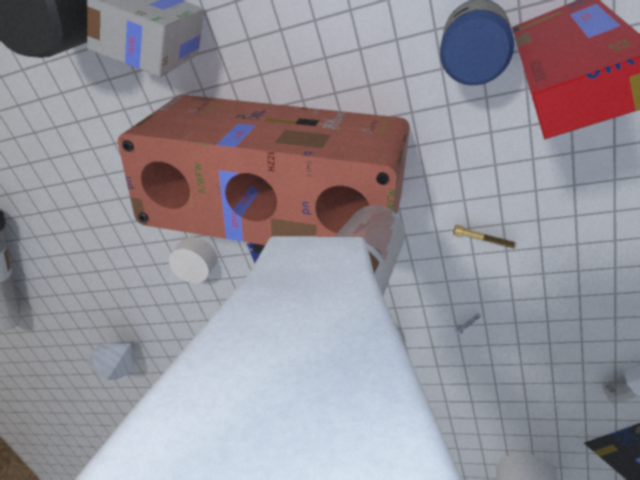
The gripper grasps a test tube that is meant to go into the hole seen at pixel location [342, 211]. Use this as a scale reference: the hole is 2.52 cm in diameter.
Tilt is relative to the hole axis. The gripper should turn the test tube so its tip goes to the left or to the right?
So the tip goes to the left.
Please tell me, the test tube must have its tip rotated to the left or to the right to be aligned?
To the left.
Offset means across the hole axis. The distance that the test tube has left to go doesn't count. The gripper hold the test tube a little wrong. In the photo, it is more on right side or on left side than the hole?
Right side
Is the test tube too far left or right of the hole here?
right
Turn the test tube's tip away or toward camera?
toward
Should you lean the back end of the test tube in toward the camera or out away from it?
away
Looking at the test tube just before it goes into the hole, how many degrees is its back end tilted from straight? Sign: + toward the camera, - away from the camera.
+17°
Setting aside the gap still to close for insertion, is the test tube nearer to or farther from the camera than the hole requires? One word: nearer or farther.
nearer
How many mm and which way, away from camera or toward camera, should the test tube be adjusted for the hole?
5.5 mm away from the camera.
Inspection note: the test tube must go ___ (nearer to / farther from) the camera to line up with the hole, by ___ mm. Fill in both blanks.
Farther from, 5.5 mm
